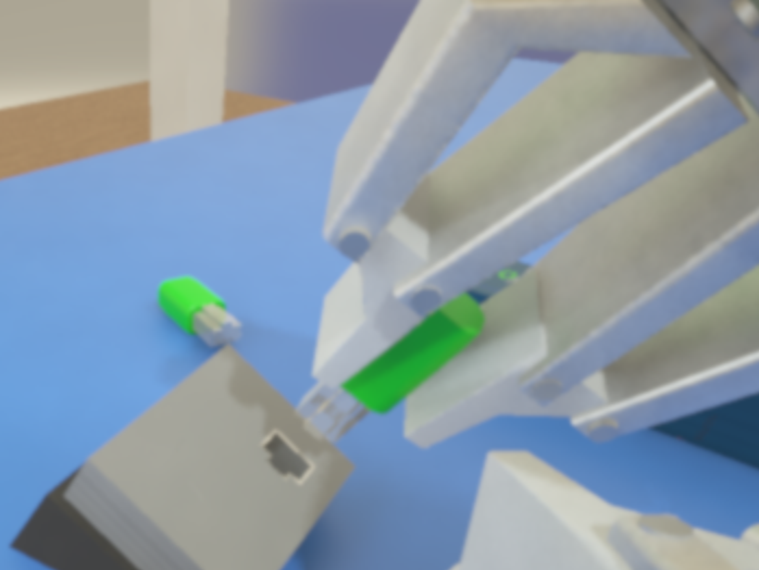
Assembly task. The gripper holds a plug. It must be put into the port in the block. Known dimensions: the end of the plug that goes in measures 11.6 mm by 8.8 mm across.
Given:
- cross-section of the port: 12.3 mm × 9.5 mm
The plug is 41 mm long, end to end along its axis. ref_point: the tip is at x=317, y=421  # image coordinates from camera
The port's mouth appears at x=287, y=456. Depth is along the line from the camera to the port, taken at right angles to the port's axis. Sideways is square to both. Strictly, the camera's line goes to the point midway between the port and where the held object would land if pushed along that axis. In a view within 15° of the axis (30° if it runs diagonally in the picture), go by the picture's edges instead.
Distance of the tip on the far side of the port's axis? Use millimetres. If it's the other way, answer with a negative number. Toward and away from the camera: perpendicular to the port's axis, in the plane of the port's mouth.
4.7

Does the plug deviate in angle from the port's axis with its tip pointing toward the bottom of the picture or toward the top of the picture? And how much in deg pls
0.0 degrees
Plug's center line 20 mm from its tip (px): x=374, y=367
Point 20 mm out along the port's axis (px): x=339, y=408
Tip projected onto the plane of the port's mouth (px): x=293, y=444
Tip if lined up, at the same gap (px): x=312, y=433
